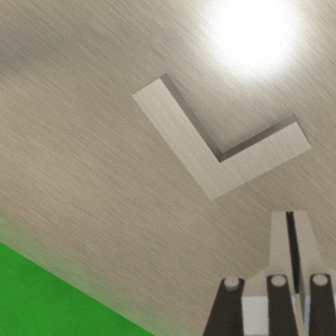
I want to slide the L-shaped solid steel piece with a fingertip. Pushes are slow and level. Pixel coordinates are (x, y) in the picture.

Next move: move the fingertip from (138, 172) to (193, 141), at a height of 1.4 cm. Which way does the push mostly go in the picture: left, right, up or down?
right

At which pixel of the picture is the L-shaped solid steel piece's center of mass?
(220, 144)

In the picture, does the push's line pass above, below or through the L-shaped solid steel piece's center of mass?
Above it

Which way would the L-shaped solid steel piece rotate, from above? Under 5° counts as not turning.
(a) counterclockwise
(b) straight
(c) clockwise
c
